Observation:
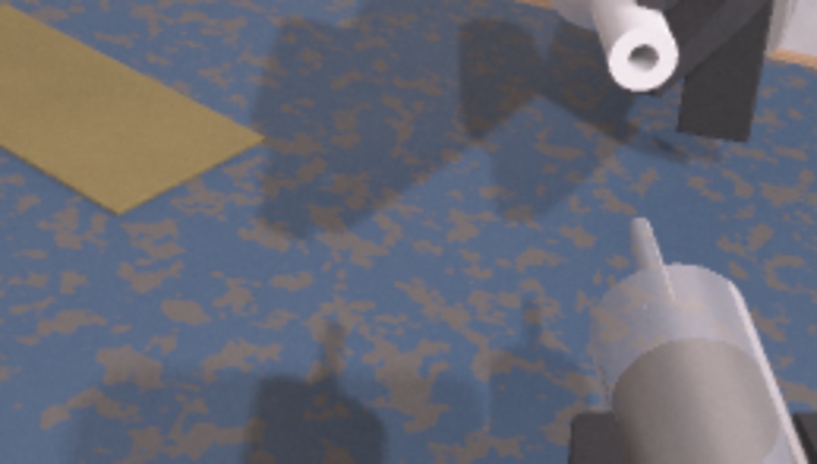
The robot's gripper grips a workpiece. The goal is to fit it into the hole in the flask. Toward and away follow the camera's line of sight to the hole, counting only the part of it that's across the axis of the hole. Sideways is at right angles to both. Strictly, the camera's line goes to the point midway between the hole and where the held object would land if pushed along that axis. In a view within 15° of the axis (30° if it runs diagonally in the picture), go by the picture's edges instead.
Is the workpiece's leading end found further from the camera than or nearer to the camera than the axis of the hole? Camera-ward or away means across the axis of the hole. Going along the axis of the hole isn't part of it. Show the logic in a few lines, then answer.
Leading end at (638, 227), hole at (643, 59)
Gap along the axis ≈ 16.9 mm
Pushed straight in, it lands at (621, 168)
Its miss has a component of 96.0 px further from the camera
Scale that way ≈ 6.0 px/mm
Offset = 96.0 / 6.0 = 16.0 mm
So: further

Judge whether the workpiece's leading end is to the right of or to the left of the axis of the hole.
left

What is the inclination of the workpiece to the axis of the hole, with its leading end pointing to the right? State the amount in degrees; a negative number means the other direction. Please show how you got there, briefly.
Leading end at (638, 227)
30 mm back along its center line: (676, 360)
If it were straight, that would be at (677, 360)
The difference has a component of 0.3 px to the left
At about 8.62 px/mm, that's 0.3 / 8.62 = 0.0 mm
Its tail end leans asin(0.0 / 30) = 0° that way
So: 0
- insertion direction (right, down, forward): [0.01, -0.58, 0.82]
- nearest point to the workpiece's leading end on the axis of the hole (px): (663, 111)
